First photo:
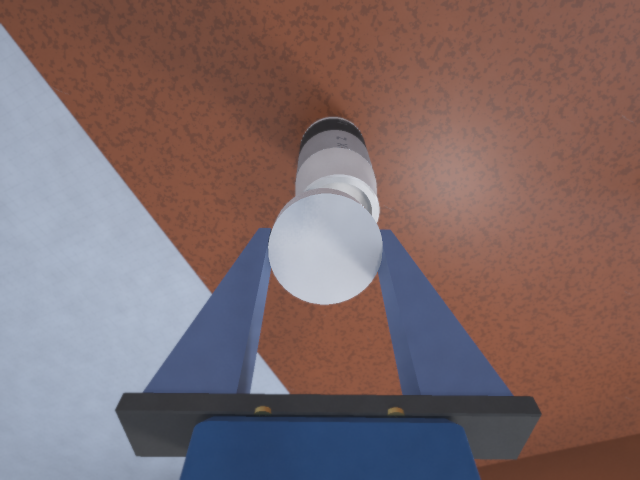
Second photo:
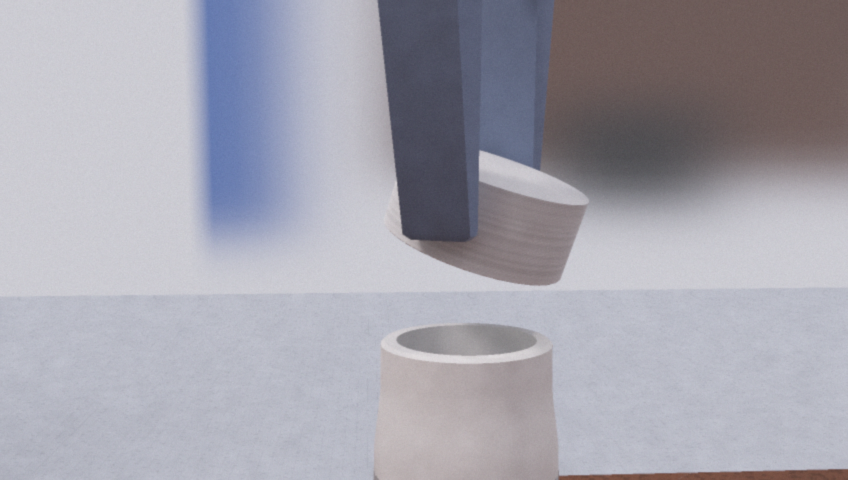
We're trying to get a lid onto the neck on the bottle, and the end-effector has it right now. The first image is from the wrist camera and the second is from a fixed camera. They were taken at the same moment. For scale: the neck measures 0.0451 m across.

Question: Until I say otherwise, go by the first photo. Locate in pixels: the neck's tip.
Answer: (337, 213)

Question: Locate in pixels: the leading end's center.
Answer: (323, 239)

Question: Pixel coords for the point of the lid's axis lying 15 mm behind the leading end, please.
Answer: (325, 246)

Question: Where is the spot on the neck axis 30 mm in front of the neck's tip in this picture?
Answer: (340, 244)

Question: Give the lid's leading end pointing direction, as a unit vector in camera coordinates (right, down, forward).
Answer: [-0.03, -0.24, 0.97]

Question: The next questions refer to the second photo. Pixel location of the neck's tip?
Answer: (466, 339)

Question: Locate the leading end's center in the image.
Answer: (472, 247)

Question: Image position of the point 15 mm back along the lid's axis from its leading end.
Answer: (490, 195)

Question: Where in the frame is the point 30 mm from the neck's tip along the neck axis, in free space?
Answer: (466, 225)

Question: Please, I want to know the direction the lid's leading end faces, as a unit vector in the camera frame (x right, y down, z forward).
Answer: [-0.30, 0.92, 0.25]

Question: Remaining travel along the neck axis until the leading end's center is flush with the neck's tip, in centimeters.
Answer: 2.35 cm

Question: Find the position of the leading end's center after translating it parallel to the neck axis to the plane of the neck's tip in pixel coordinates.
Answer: (471, 333)

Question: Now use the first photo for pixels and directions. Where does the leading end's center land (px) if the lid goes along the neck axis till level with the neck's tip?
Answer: (323, 215)

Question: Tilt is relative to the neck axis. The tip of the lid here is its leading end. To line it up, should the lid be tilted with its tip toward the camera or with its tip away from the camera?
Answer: Tilt it 19° with its tip toward the camera.

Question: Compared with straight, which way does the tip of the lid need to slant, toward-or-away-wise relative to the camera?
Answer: Toward the camera

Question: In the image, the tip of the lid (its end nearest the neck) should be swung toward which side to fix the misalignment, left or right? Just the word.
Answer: right

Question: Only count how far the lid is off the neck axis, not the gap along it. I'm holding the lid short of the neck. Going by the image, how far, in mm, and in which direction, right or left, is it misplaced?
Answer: 7.8 mm, left

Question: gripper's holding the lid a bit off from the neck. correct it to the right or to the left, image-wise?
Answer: to the right

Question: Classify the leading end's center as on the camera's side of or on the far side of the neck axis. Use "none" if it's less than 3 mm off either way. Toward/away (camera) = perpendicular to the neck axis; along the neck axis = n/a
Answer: none

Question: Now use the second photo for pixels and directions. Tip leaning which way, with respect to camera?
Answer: Away from the camera.

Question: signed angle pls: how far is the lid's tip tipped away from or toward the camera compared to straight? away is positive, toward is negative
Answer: +8°
